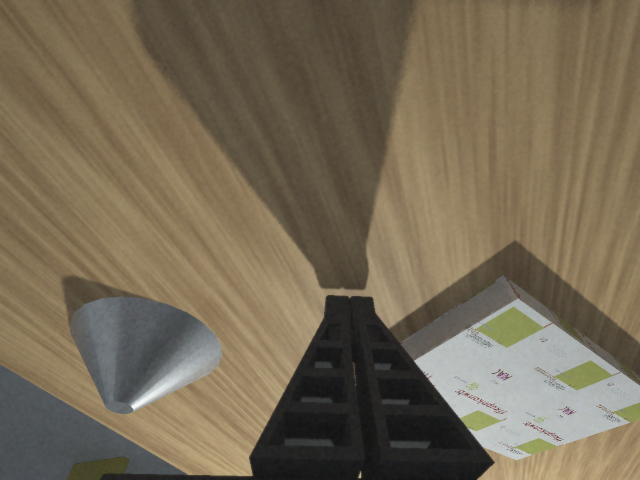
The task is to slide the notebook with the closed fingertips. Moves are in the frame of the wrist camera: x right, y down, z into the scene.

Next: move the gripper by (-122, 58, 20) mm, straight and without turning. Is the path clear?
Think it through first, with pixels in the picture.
Path of the gripper's tip: (348, 305) to (87, 417)
Height above the table: 6 mm to 26 mm
After 78 mm, a finger hits the steel cone at (171, 380).
Answer: No

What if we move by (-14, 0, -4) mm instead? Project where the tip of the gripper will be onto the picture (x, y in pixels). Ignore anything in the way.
(314, 307)

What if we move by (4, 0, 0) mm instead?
(357, 305)
